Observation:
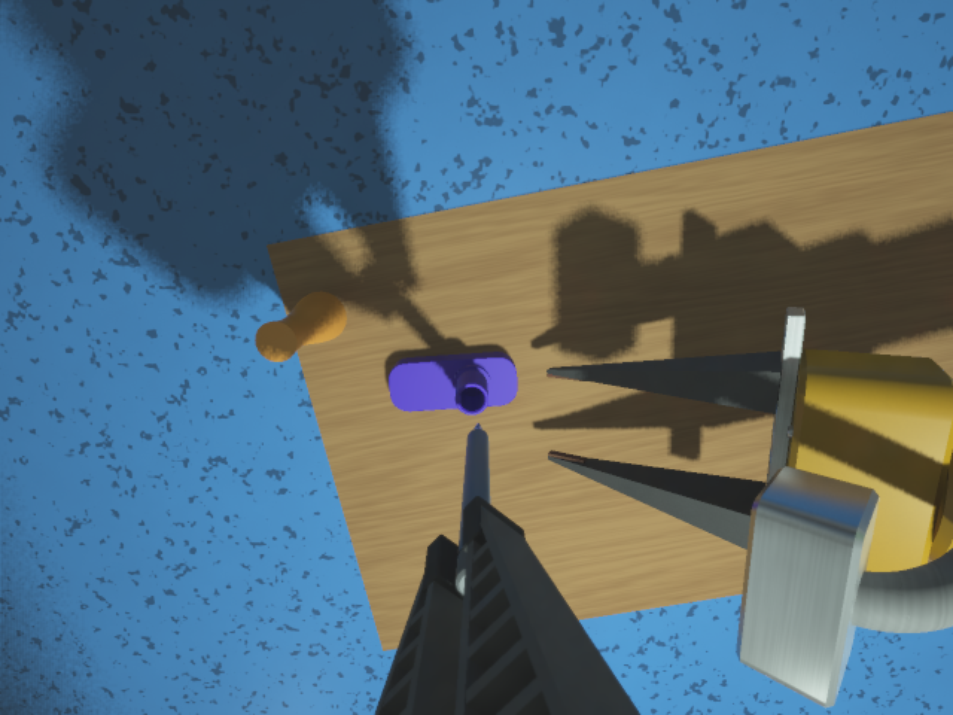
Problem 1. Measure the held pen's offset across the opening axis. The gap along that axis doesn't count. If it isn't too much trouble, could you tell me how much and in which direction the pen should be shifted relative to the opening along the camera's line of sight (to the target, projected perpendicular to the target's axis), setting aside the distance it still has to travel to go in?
8 mm toward the camera
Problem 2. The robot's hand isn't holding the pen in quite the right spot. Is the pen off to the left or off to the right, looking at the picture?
It's off to the right.
